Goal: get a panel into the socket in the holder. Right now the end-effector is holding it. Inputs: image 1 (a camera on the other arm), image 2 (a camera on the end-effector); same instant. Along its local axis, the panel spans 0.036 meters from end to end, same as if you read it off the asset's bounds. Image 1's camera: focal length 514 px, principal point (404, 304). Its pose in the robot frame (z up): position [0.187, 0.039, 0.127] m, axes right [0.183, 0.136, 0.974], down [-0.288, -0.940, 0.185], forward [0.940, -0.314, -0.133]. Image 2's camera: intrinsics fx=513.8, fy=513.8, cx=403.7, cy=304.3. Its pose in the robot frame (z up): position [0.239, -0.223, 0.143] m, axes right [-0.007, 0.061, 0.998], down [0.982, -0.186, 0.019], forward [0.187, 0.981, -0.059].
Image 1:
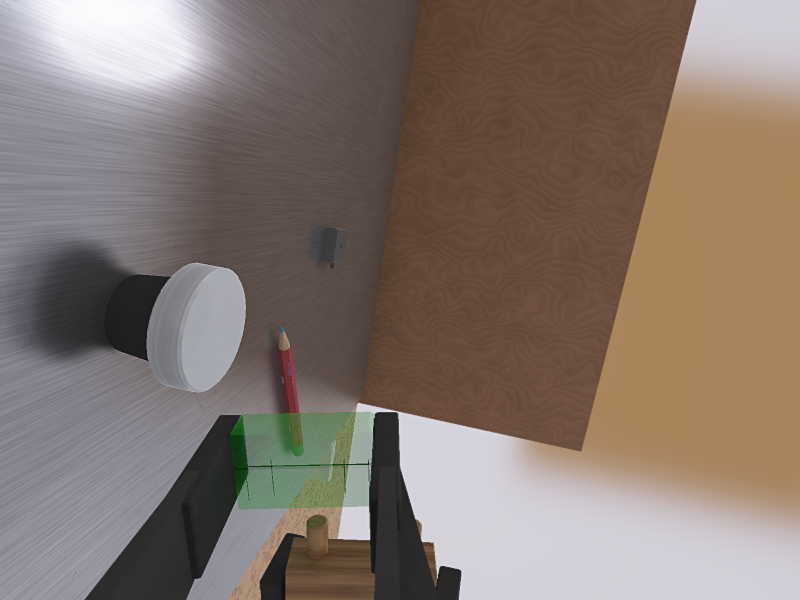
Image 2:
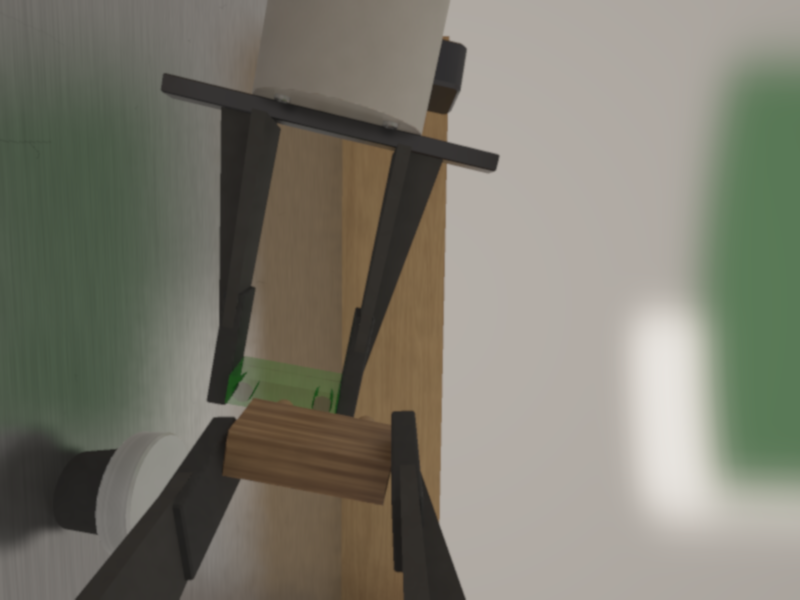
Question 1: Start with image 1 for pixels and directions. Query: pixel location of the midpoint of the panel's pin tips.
(364, 522)

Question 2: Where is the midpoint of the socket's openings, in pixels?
(309, 495)

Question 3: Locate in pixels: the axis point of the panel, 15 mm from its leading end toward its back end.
(362, 564)

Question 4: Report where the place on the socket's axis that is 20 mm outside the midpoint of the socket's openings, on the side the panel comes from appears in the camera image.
(313, 553)

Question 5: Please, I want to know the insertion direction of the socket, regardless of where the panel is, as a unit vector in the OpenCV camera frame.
[-0.01, -0.96, -0.29]

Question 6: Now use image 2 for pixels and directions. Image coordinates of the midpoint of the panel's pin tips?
(325, 416)

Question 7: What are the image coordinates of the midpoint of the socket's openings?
(282, 399)

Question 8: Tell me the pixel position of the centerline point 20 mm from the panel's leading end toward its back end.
(316, 442)

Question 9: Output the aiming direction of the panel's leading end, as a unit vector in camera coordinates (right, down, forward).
[-0.02, -0.17, 0.99]

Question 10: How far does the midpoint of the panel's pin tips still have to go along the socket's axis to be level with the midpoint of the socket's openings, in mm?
9.0 mm

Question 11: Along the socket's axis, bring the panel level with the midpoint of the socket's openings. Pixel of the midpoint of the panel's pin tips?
(327, 405)

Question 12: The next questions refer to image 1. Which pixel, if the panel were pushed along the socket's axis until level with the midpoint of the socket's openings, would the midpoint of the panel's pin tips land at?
(363, 495)

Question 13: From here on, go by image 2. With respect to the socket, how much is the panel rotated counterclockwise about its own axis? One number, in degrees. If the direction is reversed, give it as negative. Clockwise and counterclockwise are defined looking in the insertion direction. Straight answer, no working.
0

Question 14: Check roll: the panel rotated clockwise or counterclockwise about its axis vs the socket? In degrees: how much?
0°

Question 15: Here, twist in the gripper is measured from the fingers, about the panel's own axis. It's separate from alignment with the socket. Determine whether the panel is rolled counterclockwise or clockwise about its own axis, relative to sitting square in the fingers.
Clockwise

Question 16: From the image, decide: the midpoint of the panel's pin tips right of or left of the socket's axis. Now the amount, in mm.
15.1 mm right

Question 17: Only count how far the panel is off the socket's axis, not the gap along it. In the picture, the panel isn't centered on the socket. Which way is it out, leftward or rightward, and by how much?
Rightward, 15.1 mm

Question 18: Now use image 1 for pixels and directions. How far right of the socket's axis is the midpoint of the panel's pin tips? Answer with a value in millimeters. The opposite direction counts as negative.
15.0

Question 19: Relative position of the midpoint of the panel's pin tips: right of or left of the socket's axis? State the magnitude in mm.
15.0 mm right
